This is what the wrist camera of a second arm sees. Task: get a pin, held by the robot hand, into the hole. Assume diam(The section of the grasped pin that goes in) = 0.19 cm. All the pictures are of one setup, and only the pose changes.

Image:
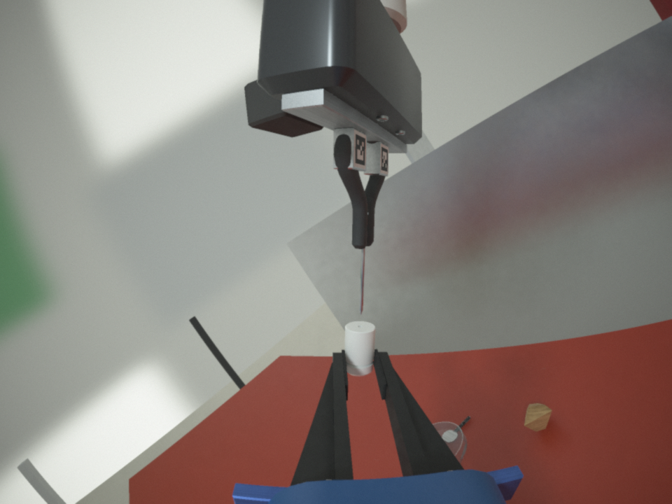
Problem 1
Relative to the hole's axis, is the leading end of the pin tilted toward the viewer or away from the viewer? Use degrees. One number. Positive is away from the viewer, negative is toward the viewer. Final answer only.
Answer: 0.0
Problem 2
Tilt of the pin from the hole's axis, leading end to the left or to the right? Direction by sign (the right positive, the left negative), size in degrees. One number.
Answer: 0.0
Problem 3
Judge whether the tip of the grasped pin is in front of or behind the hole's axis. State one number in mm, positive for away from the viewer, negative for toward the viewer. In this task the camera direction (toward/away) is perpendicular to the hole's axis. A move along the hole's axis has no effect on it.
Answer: 0.0
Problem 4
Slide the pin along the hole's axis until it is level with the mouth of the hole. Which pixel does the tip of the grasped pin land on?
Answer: (360, 326)

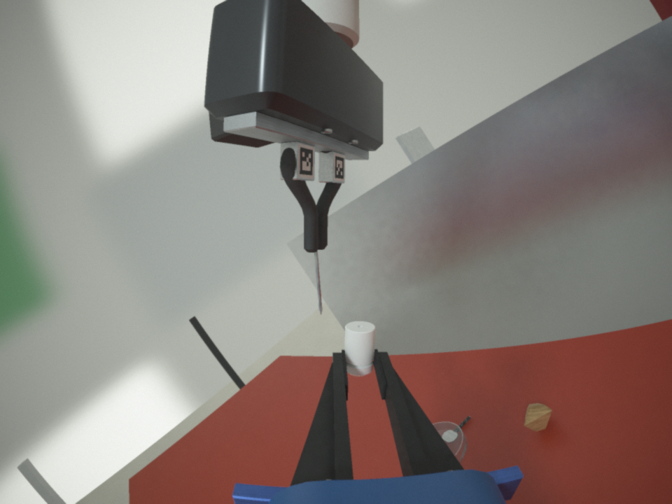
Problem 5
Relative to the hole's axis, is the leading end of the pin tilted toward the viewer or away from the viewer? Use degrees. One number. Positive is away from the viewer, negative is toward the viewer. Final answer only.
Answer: -2.7
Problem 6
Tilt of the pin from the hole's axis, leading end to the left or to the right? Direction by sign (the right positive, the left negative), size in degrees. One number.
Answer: 4.9
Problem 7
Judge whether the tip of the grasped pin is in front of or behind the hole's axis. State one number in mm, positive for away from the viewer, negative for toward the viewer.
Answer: 9.3
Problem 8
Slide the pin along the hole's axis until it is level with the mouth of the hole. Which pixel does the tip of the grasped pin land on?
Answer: (321, 319)

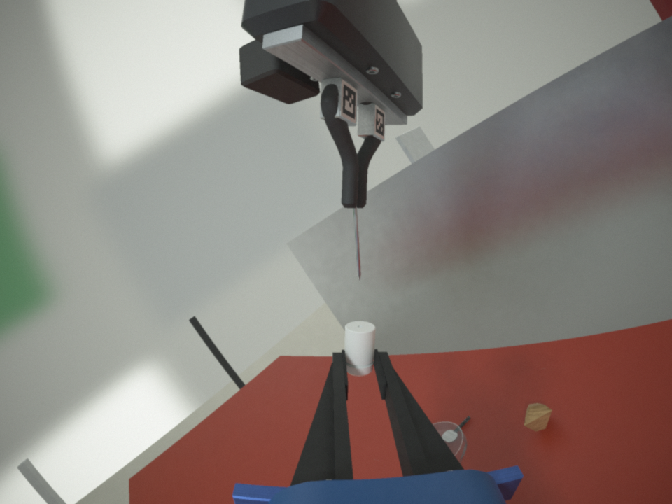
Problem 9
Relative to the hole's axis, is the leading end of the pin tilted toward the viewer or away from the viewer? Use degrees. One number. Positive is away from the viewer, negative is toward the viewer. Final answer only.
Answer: 4.1
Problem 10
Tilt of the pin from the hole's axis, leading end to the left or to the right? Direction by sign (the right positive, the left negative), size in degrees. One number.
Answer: 4.8
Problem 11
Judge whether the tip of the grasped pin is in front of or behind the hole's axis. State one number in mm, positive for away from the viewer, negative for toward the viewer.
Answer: -3.8
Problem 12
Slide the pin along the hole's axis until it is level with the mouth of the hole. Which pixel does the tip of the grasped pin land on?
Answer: (357, 329)

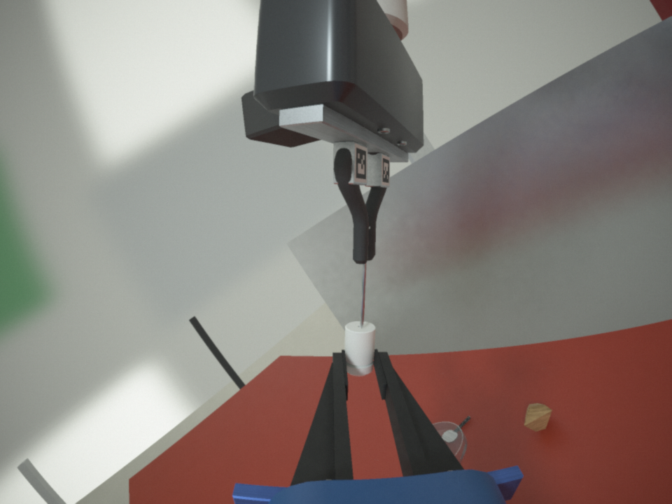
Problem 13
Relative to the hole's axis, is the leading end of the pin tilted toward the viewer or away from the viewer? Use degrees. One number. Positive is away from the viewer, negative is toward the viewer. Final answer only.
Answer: 1.2
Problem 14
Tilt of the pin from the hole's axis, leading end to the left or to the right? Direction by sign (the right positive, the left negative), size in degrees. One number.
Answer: -0.4
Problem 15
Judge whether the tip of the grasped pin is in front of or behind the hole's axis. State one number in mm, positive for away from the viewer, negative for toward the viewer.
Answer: -3.2
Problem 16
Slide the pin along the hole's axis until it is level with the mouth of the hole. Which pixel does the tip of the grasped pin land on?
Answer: (361, 328)

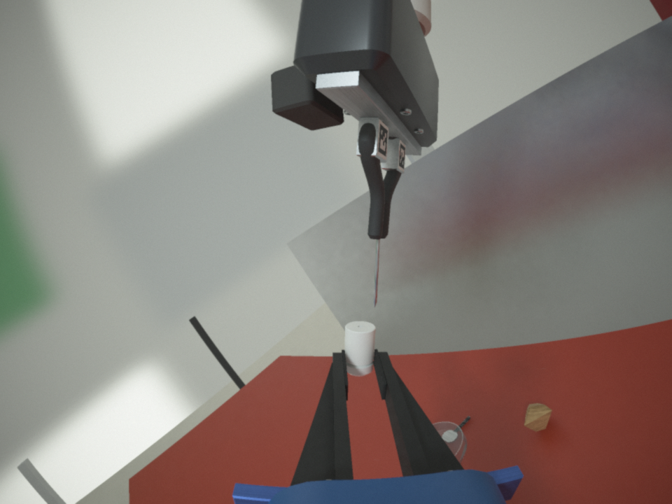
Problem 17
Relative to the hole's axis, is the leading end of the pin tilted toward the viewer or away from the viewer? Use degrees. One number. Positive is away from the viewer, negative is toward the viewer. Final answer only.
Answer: -2.1
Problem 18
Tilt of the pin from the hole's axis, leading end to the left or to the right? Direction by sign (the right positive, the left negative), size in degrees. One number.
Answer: -0.6
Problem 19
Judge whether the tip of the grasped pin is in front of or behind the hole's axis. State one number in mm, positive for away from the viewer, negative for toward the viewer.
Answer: 1.0
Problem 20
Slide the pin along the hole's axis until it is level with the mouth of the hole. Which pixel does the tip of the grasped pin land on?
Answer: (373, 326)

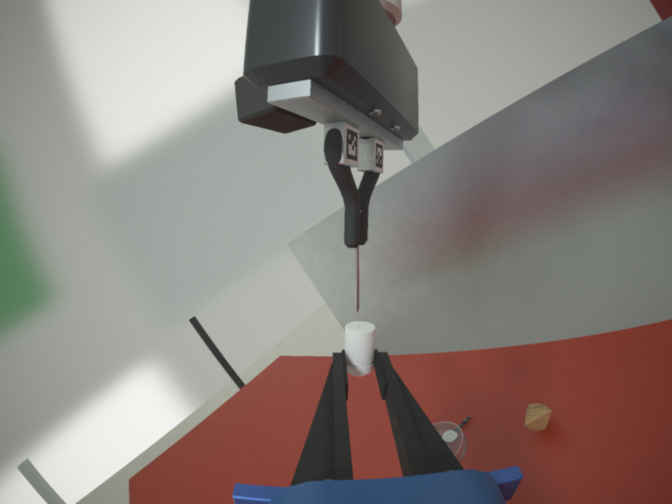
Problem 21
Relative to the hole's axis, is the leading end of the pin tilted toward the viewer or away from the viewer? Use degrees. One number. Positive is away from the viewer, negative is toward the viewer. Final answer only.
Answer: 4.6
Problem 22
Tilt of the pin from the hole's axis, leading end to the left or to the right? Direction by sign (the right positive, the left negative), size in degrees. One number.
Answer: 1.8
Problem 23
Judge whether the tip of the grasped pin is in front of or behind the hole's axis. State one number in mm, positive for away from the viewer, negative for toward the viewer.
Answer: -1.7
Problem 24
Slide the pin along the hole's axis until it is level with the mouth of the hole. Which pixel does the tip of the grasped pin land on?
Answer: (356, 327)

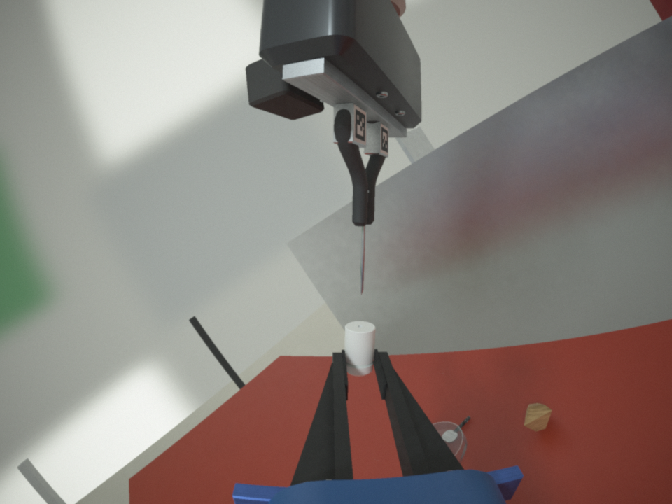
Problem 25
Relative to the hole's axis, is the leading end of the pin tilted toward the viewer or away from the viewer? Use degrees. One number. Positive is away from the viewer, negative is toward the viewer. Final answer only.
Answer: 0.2
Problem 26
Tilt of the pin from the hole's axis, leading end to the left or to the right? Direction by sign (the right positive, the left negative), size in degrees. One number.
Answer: -0.1
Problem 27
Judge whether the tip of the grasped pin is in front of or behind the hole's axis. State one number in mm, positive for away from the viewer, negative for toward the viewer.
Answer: 0.2
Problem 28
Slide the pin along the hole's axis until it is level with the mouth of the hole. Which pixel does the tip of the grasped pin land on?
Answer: (360, 326)
